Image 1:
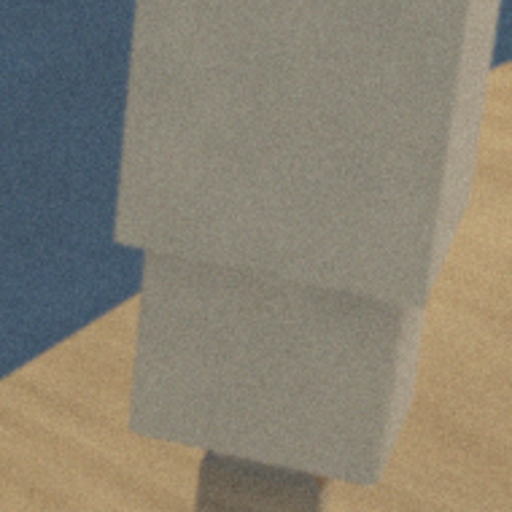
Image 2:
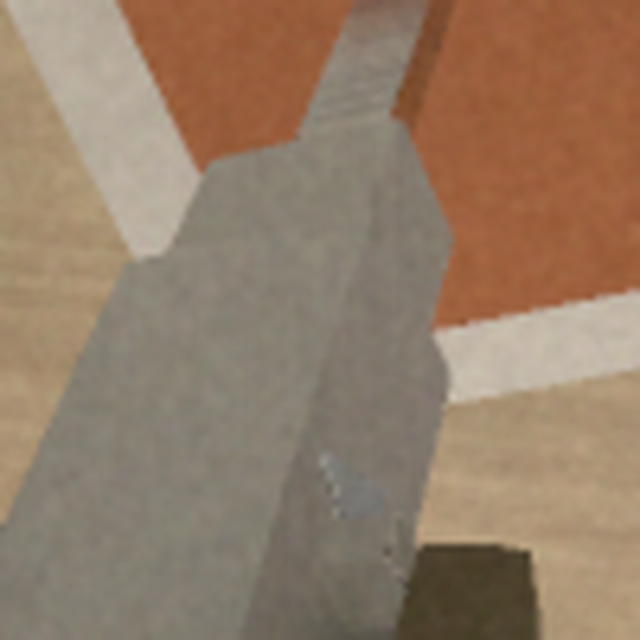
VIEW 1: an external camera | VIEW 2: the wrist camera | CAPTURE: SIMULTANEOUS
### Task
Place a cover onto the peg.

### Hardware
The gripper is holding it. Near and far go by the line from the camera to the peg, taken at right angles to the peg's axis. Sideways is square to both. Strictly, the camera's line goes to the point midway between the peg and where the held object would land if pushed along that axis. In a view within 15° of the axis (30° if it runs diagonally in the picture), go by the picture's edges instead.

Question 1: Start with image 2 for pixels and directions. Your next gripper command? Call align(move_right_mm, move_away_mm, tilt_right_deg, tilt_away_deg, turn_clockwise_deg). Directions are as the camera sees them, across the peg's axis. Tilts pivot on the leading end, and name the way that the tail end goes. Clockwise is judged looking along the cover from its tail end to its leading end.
align(-0.1, 0.0, 0, 0, 0)

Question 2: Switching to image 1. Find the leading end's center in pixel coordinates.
(271,415)

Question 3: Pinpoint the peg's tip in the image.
(268,453)

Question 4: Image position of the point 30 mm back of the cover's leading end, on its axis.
(315,61)

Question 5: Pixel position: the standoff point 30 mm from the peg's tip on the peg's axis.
(311,104)

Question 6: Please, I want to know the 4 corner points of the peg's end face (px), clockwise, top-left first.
(224,435), (318,456), (312,471), (217,449)

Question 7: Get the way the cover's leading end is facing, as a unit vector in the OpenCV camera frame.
[-0.09, 0.88, 0.47]

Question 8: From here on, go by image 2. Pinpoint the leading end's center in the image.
(330,202)

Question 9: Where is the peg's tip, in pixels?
(337,181)

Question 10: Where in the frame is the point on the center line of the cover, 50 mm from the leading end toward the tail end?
(188,611)

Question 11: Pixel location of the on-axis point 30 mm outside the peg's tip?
(259,395)

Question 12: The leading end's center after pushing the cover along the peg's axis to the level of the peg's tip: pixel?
(338,181)

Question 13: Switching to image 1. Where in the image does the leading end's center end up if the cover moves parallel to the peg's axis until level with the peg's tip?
(267,452)
